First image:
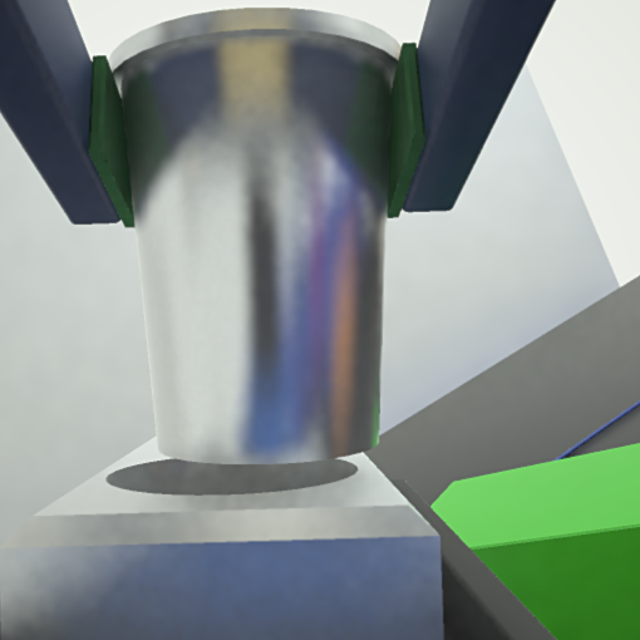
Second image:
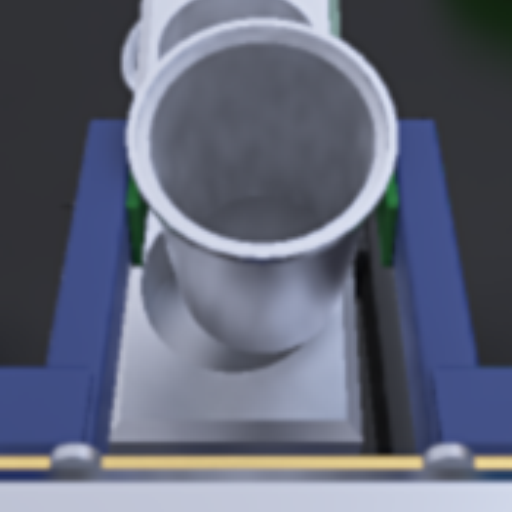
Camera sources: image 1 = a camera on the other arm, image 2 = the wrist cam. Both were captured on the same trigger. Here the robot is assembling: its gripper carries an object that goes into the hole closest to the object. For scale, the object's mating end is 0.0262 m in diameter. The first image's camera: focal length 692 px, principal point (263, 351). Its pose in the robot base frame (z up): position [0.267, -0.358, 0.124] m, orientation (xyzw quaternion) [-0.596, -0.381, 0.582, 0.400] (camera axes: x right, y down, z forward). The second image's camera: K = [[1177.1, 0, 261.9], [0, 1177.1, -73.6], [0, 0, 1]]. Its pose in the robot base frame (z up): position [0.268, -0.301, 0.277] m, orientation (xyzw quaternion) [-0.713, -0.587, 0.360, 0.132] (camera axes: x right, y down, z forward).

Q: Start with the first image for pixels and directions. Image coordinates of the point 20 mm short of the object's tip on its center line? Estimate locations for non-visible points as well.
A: (262, 275)

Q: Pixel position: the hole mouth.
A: (232, 470)

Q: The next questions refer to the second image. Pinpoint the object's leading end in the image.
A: (262, 269)

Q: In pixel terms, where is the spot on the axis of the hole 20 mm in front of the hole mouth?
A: (232, 218)

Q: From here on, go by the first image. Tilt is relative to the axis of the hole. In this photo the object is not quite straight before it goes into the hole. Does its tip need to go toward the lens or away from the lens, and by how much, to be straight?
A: Toward the lens, 3°

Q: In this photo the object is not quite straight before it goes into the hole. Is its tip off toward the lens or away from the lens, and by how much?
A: Away from the lens, 3°

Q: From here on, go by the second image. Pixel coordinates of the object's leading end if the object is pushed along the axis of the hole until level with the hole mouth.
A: (262, 278)

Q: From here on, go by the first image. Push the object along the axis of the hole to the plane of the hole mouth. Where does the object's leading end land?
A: (269, 469)

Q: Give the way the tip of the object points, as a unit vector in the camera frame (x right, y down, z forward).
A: [0.03, 1.00, 0.03]

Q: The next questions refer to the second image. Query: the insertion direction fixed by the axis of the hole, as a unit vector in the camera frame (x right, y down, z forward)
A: [0.00, 0.67, 0.74]

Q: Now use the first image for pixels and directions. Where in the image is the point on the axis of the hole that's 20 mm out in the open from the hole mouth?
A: (227, 304)

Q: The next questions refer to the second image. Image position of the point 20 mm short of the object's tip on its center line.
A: (262, 212)

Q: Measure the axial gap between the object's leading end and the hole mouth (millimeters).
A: 3

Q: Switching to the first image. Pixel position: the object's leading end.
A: (268, 442)

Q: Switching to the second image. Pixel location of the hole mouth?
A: (234, 279)
